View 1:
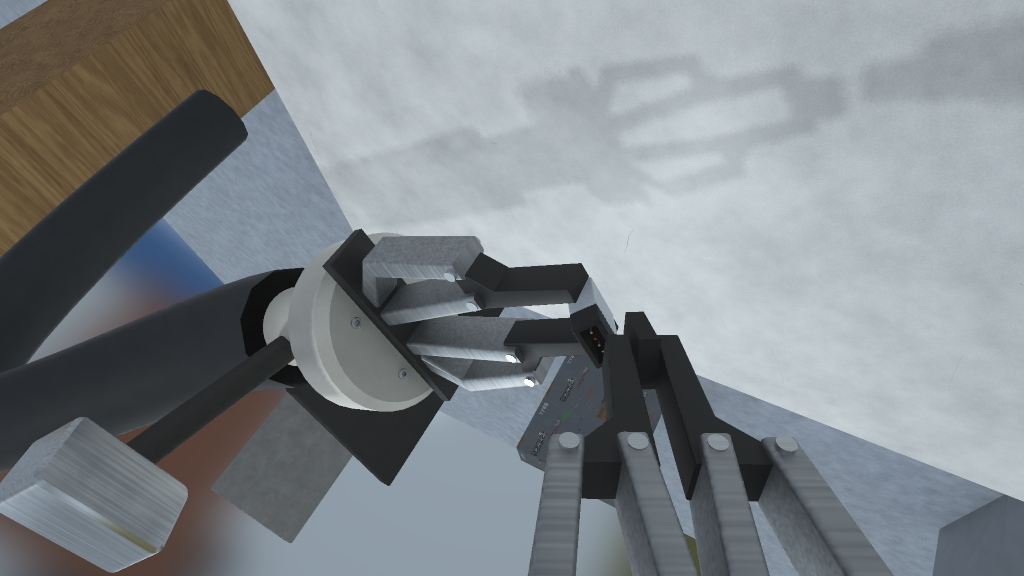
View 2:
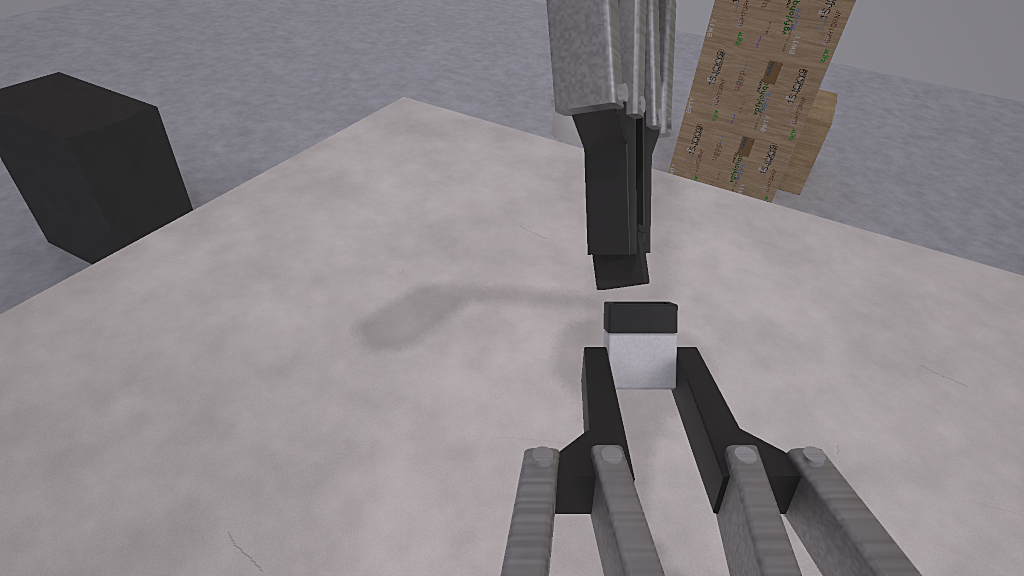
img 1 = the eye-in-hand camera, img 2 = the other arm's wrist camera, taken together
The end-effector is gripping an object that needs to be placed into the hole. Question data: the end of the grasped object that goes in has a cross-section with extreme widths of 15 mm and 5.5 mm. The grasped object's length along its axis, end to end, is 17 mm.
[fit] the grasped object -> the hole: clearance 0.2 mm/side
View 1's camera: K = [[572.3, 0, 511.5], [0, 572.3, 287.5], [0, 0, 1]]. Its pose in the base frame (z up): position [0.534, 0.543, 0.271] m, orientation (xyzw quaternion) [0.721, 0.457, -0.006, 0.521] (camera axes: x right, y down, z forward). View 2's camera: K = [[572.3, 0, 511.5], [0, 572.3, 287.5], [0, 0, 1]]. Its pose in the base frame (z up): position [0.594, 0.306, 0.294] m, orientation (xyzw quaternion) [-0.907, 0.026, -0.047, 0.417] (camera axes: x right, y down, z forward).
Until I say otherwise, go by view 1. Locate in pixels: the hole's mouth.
(597, 345)
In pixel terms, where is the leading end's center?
(632, 333)
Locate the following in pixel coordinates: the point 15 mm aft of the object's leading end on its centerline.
(645, 359)
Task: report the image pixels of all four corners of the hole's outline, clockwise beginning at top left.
(579, 332), (596, 325), (616, 357), (599, 364)
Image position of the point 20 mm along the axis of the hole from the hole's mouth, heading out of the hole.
(606, 390)
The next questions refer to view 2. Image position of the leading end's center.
(623, 287)
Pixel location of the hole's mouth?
(639, 302)
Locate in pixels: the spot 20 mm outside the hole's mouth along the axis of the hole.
(641, 231)
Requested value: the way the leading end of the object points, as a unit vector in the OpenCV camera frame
[0.12, 0.99, -0.06]
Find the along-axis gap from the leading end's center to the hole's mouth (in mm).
3.6 mm
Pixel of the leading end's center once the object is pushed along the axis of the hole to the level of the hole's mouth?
(623, 298)
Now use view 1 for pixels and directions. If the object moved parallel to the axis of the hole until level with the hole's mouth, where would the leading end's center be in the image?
(630, 325)
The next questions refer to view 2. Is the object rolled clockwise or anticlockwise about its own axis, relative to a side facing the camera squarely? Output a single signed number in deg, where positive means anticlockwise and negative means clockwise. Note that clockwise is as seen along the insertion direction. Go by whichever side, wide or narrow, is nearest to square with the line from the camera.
-19
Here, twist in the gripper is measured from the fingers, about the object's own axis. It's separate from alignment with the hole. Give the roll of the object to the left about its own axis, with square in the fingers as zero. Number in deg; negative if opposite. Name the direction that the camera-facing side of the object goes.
0
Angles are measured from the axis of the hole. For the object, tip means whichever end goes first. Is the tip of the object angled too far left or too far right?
Too far right
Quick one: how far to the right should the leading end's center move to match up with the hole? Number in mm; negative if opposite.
4.9
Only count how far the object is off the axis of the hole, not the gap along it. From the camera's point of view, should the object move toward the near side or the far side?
Toward the near side.
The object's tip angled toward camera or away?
toward
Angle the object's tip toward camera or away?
away
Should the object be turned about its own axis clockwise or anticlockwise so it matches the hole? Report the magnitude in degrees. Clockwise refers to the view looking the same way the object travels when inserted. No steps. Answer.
anticlockwise, 30°
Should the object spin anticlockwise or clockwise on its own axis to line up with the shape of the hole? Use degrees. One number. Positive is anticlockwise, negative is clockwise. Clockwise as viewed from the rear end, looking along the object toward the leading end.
30
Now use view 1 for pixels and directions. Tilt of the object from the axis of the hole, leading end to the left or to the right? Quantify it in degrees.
left, 6°
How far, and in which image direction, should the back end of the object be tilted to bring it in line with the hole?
6° to the left
